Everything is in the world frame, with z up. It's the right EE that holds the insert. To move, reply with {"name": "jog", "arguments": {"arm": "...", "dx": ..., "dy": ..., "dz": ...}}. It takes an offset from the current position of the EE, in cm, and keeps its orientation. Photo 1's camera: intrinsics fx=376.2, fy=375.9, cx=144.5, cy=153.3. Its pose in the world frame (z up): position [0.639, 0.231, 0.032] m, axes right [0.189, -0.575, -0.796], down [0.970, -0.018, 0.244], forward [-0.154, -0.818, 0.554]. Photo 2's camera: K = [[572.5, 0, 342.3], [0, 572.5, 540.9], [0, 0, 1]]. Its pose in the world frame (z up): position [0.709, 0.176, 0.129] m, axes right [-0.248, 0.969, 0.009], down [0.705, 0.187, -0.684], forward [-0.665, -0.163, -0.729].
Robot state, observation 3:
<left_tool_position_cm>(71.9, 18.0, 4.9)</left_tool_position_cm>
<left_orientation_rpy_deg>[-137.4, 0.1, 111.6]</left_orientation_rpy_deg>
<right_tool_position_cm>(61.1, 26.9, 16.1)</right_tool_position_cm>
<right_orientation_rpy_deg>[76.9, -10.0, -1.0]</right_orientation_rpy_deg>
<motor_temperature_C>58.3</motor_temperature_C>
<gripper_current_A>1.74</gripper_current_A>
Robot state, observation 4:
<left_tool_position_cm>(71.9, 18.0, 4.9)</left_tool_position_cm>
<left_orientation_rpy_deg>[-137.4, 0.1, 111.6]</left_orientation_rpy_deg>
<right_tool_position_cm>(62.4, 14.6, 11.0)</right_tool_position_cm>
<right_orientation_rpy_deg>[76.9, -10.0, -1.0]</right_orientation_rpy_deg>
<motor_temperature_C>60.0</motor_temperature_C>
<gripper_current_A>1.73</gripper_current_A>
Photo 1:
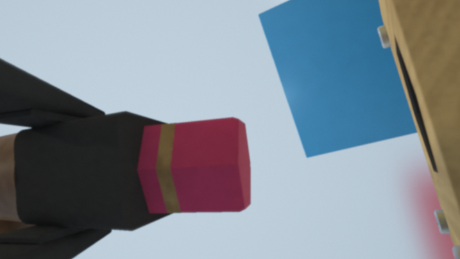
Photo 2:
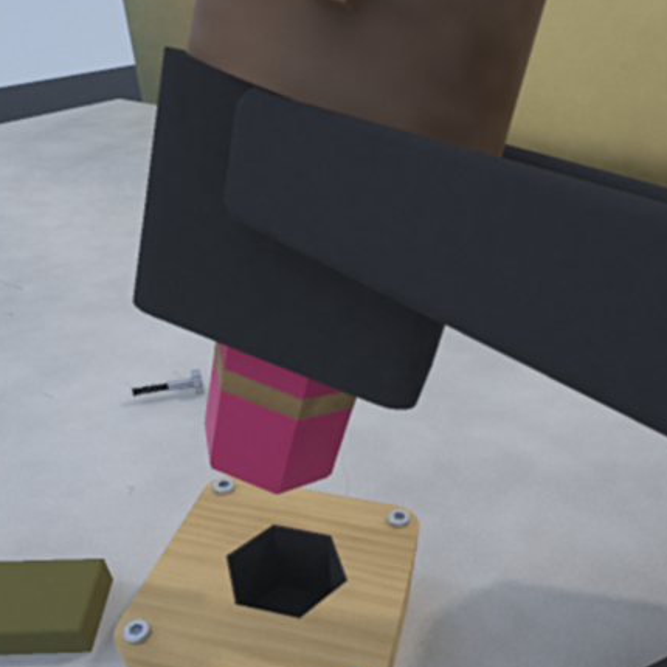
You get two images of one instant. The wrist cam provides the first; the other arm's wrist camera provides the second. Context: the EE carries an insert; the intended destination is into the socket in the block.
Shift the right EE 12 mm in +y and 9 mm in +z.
{"name": "jog", "arguments": {"arm": "right", "dx": 0.0, "dy": 1.2, "dz": 0.9}}

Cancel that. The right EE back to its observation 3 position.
{"name": "jog", "arguments": {"arm": "right", "dx": -1.3, "dy": 12.3, "dz": 5.1}}
